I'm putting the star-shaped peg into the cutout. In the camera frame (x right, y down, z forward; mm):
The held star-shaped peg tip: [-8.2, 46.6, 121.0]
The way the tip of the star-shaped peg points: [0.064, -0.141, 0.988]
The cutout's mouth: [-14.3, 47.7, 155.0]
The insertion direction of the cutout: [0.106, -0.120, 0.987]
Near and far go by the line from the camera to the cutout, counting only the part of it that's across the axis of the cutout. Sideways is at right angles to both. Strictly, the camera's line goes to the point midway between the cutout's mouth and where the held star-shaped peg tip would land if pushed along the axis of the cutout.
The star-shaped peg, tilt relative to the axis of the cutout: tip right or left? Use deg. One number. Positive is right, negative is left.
-2.7

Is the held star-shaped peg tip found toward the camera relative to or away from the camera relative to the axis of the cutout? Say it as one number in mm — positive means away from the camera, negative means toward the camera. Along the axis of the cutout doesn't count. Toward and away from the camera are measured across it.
-8.4

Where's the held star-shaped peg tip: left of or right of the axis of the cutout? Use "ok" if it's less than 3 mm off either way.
Right
